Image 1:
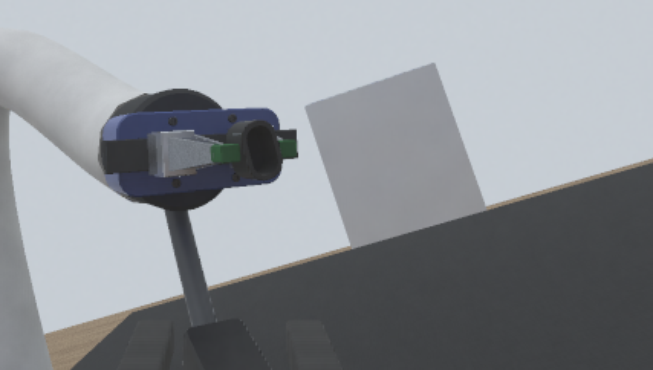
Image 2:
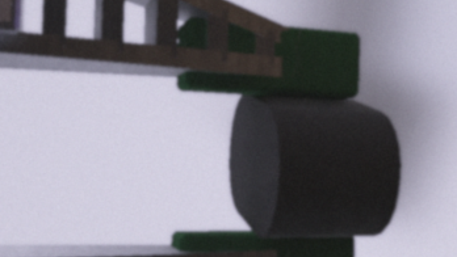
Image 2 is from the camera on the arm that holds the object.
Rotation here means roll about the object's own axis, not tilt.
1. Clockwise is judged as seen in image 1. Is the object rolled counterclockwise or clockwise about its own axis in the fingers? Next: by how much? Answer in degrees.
13° counterclockwise
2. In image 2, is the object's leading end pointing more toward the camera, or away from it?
Away
